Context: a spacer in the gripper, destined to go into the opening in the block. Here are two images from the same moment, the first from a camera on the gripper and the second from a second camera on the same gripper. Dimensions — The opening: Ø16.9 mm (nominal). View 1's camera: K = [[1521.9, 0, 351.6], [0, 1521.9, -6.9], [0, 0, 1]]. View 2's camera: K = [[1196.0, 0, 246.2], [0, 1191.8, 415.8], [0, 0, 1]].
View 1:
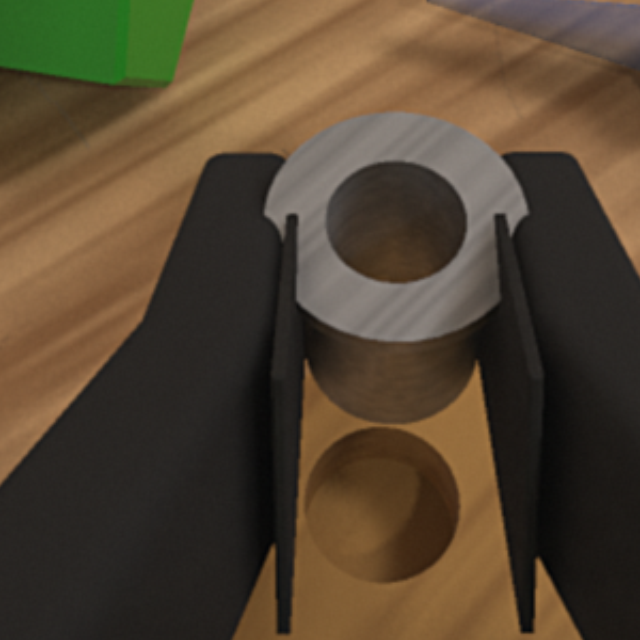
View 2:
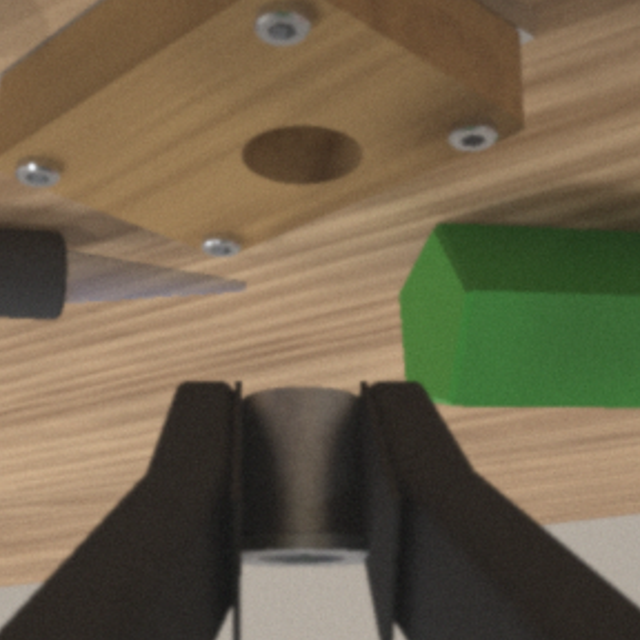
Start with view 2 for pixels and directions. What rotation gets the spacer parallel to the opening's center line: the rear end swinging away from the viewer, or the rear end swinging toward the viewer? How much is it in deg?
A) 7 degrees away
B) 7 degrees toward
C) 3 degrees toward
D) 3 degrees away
C

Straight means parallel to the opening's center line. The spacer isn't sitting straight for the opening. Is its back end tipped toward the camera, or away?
Away

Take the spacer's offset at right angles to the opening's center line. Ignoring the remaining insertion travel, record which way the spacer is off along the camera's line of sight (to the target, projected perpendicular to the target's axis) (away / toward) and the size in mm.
Away, 3.2 mm

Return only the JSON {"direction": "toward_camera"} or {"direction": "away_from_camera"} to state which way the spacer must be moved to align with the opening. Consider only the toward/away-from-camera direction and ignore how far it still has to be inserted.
{"direction": "toward_camera"}
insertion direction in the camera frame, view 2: [0.02, -0.96, 0.28]
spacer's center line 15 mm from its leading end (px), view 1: [394, 258]
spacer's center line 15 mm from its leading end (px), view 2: [302, 512]
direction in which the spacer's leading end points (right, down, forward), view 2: [0.00, -0.98, 0.22]
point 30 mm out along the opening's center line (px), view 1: [394, 395]
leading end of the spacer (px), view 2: [301, 400]
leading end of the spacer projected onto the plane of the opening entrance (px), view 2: [303, 167]
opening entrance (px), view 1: [382, 502]
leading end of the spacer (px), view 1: [391, 342]
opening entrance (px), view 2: [302, 156]
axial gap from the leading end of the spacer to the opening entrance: 34.4 mm
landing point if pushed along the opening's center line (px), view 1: [378, 473]

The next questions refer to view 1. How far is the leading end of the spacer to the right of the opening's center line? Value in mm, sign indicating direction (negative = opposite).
-0.8

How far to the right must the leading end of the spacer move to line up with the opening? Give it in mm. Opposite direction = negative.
+0.8
